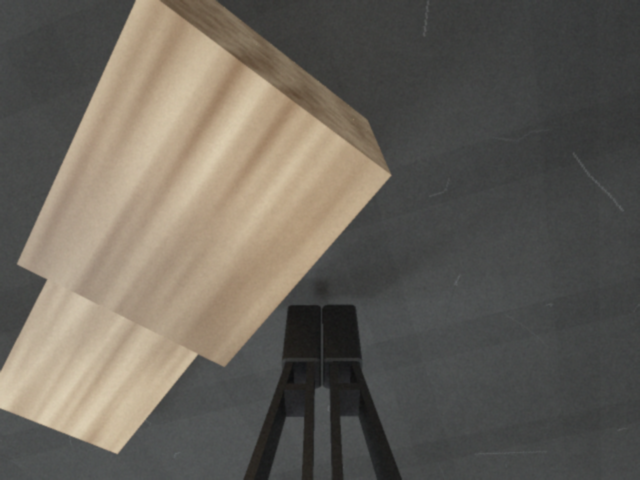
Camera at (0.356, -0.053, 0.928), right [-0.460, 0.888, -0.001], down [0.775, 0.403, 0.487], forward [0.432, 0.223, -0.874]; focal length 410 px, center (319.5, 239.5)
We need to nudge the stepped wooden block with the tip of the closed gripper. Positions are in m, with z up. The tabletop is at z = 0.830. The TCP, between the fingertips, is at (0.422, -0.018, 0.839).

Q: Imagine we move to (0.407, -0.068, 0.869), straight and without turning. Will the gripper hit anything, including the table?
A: Yes

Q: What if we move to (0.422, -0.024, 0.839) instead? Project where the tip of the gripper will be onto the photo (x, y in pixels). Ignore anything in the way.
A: (303, 310)

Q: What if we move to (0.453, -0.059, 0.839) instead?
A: (149, 340)

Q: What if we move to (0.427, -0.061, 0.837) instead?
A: (168, 268)
